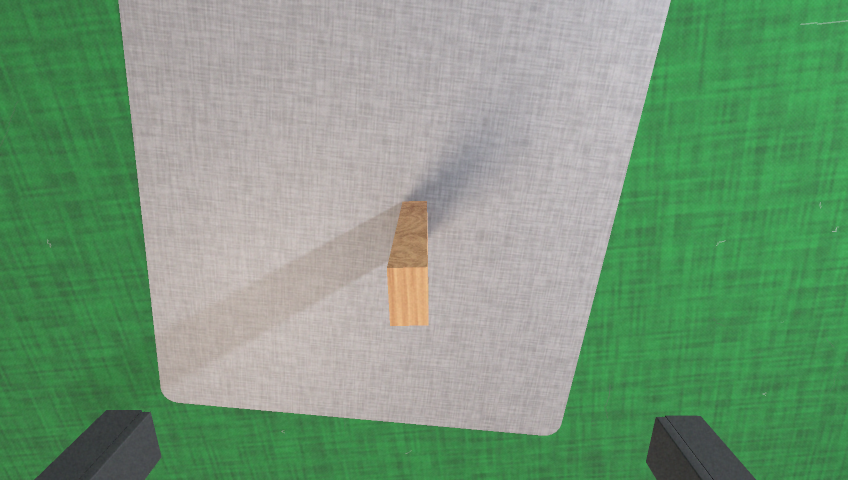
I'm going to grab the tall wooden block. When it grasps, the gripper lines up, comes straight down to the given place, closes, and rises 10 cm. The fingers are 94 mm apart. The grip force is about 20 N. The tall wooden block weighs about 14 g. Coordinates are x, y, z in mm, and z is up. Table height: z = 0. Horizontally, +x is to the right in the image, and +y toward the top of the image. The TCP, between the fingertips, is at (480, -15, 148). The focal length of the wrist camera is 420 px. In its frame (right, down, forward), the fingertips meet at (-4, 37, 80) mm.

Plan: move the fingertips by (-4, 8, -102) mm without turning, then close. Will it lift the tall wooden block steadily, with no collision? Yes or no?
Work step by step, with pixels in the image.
Open fingertips: (292, 233) and (519, 235)
Their height above the table: 46 mm
Way in: clear.
The fingers overlap it by 45 mm from their tips.
Width at the pads: 12 mm
Once gripped, the pads press on it head-on.
Weight: about 14 g
Center of mass: (412, 249), 8 mm horizontally from the middle of where it's gripped
The pads can hold that.
Answer: Yes

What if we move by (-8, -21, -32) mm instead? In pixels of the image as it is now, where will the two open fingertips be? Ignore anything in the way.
(212, 408) and (550, 412)

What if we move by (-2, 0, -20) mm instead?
(201, 371) and (600, 374)

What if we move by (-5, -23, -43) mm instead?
(242, 388) and (548, 391)

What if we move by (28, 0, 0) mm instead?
(302, 434) and (795, 439)
